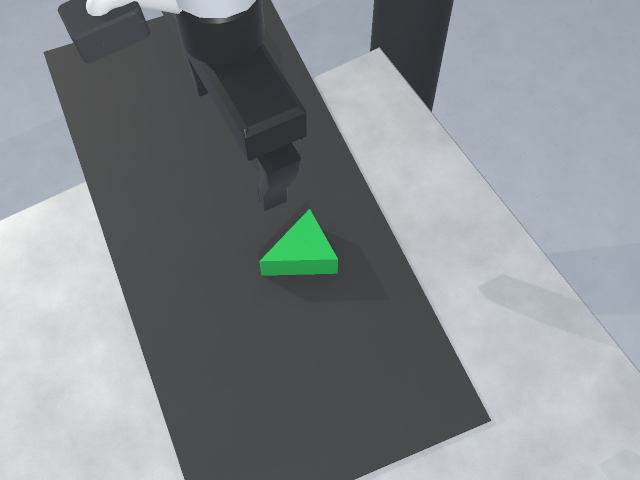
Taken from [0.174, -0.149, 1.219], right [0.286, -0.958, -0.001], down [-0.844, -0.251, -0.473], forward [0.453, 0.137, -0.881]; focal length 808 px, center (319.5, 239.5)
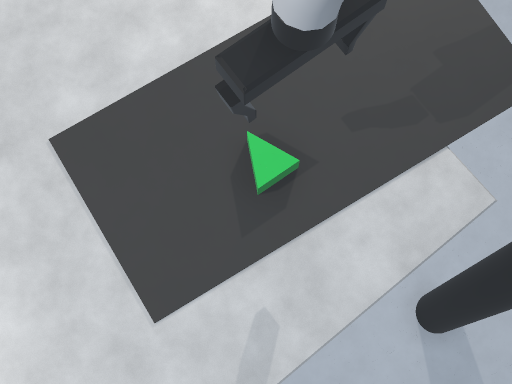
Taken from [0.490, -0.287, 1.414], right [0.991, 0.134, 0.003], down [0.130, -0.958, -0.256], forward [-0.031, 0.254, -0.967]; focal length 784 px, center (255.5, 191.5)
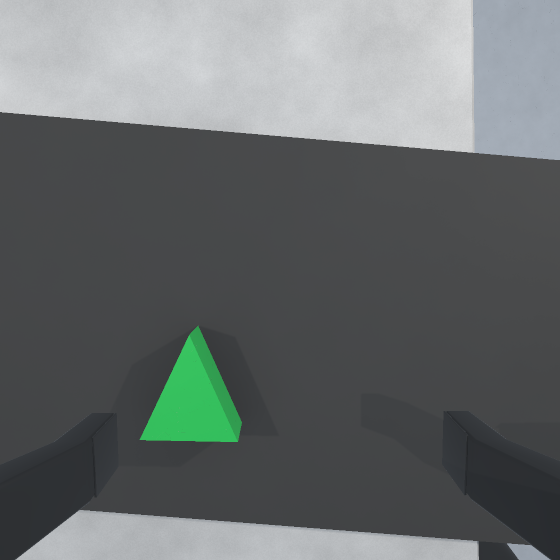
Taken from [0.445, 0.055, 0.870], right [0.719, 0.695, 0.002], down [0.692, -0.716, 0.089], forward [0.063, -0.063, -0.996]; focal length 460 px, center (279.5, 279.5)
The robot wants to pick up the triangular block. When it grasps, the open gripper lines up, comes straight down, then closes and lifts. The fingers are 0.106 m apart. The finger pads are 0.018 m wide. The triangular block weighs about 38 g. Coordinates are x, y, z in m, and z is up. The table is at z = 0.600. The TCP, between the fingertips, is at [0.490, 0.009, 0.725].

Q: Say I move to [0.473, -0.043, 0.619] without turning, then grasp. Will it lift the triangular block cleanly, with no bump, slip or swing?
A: Yes.

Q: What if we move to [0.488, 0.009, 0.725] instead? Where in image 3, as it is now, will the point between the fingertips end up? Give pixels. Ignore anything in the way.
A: [275, 434]
